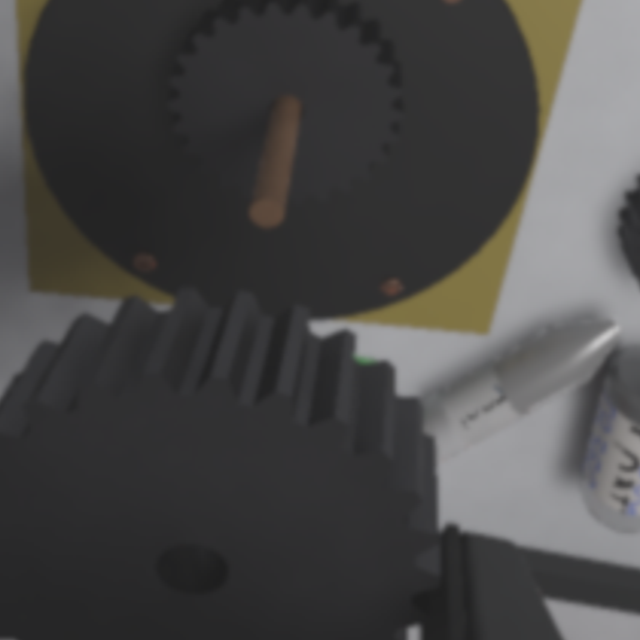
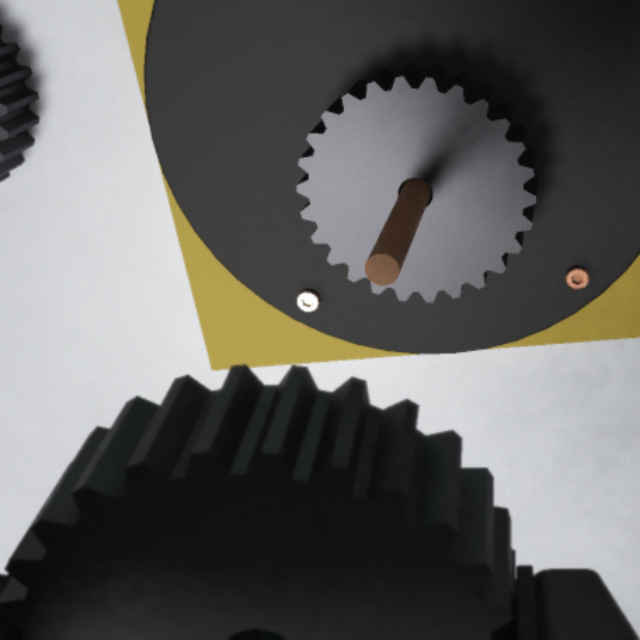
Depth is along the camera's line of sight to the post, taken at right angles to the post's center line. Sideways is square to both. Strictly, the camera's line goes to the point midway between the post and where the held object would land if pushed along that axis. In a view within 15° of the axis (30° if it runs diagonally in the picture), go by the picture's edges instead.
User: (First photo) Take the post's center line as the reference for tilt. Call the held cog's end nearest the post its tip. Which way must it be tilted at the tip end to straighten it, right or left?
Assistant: left

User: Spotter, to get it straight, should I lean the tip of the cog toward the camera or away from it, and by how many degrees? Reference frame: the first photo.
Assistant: Toward the camera, 4.6°

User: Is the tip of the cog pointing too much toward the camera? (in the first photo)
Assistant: No

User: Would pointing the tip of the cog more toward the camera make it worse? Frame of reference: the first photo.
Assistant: No

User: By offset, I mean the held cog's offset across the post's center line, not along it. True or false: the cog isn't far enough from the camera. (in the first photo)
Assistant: True

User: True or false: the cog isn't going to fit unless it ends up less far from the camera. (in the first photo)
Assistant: False
